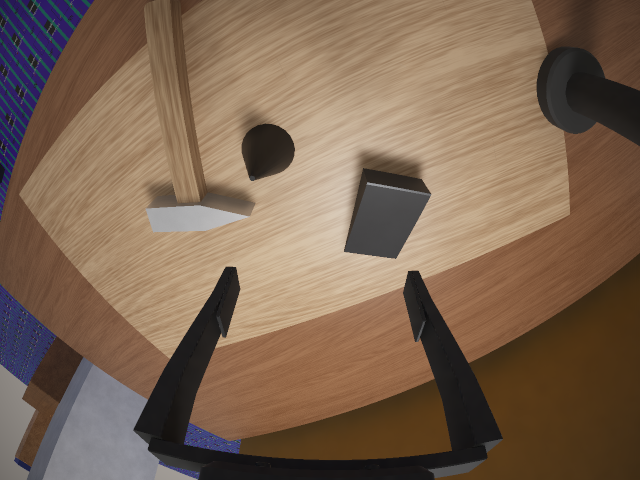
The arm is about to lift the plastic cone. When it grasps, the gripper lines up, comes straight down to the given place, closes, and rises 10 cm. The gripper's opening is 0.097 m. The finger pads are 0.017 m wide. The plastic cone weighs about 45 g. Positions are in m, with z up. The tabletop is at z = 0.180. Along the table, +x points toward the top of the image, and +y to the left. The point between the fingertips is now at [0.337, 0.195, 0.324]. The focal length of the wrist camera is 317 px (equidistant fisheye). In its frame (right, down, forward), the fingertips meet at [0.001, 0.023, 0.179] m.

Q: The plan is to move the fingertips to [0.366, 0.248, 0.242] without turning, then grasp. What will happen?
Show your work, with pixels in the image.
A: Open fingertips: [195, 177] and [318, 176]
Their height above the table: 0.062 m
Way in: clear.
The fingers overlap it by 0.007 m from their tips.
Width at the pads: 0.008 m
Once gripped, the pads press on it about 20° from head-on.
Weight: about 45 g
Center of mass: [264, 156], 0.000 m horizontally from the middle of where it's gripped
The pads can hold that.
Answer: It's held firmly, and lifts cleanly.

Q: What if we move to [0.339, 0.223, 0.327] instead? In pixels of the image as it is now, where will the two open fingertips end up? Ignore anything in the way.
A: [193, 277] and [359, 283]

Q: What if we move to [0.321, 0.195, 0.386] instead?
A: [219, 383] and [419, 388]

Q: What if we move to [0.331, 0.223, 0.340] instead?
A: [190, 301] and [359, 308]

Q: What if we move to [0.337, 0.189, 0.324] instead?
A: [249, 278] and [416, 281]
